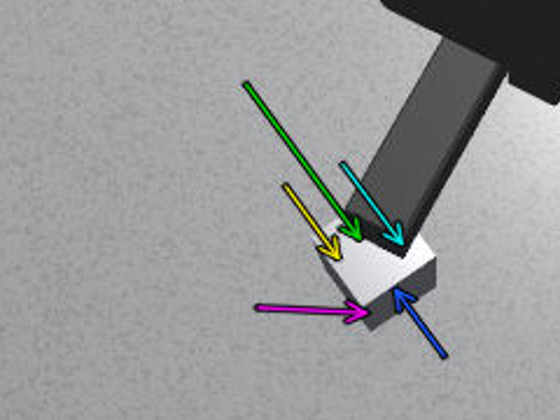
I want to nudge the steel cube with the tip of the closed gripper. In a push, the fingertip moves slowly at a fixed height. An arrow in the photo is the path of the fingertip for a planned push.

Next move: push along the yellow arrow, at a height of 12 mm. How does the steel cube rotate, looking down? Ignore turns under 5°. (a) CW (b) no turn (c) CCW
c
